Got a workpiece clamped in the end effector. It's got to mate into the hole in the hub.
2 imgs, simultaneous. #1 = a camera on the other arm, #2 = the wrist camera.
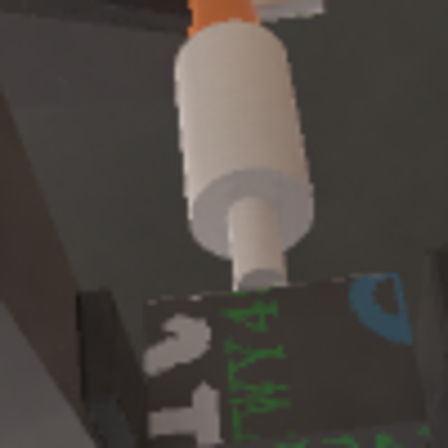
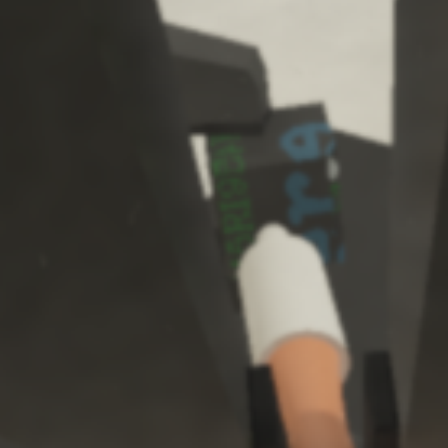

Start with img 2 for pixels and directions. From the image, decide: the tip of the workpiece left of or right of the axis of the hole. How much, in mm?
Left, 0.3 mm

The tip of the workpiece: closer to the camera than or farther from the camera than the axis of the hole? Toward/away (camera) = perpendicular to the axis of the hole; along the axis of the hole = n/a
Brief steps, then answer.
Img 2: tip at [272, 238], hole at [274, 238]
Img 1: tip at [261, 285], hole at [313, 336]
Let g be the gap along the axis, d the offset away from img 2's camera, and s the offset to the right in img 2
s ≈ -0.3 mm
In img 2 it looks -0.1 mm out along the axis: 0.53 g + 0.85 d = -0.1
In img 1 it looks 5.2 mm out along the axis: 0.79 g - 0.05 d - 0.62 s = 5.2
Solving: g = 6.1 mm, d = -3.9 mm
Answer: Closer

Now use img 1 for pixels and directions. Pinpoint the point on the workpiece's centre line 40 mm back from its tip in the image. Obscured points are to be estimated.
[224, 19]

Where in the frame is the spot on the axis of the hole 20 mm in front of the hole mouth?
[288, 174]

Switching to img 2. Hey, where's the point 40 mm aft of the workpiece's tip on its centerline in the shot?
[313, 412]

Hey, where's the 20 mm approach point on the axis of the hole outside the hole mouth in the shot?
[285, 313]

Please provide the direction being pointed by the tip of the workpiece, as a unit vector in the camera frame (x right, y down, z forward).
[-0.13, -0.66, 0.74]

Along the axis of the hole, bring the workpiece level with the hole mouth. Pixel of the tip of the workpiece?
[269, 217]

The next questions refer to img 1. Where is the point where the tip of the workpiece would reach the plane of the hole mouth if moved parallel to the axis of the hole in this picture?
[268, 339]

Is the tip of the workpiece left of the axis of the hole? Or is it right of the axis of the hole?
Left

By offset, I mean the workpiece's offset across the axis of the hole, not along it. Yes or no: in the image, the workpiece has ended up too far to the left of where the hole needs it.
Yes
